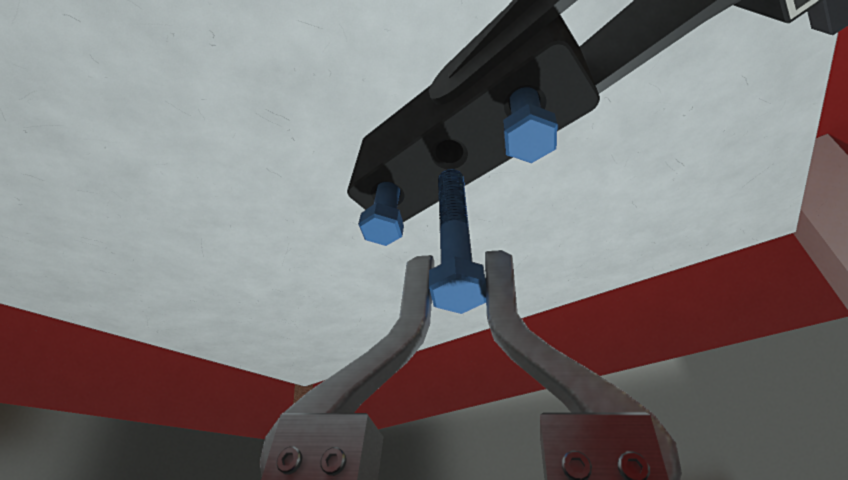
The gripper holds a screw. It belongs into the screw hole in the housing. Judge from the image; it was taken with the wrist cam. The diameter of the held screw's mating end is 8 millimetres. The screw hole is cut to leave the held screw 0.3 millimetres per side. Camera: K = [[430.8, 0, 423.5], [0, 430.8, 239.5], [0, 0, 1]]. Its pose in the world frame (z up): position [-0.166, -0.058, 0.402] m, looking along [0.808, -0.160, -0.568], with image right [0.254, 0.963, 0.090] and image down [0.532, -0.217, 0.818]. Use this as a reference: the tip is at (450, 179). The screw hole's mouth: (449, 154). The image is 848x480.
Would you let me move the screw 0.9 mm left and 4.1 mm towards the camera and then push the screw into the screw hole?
No. Tilt the screw's tail end 4° left and 4° away from the camera, pivoting on its tip. Then make that move, and slide it straight in.
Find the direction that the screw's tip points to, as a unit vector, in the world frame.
[0.23, 0.04, -0.97]
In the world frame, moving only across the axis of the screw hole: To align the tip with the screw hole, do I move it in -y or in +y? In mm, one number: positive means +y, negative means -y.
0.2
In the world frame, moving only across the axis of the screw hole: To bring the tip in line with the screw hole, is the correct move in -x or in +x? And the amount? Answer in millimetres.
-x, 4.1 mm
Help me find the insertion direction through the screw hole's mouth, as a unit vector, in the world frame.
[0.18, 0.12, -0.98]
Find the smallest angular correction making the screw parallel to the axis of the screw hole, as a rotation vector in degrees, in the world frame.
[5, 3, 1]
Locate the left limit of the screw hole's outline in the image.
(435, 153)
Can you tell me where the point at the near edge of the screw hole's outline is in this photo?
(449, 142)
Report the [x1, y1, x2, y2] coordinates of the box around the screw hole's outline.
[435, 142, 463, 165]
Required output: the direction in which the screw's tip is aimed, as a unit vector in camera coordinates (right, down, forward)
[0.01, -0.68, 0.73]
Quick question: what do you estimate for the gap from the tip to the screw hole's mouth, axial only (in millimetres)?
6.8 mm
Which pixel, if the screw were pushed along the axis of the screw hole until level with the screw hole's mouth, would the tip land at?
(451, 165)
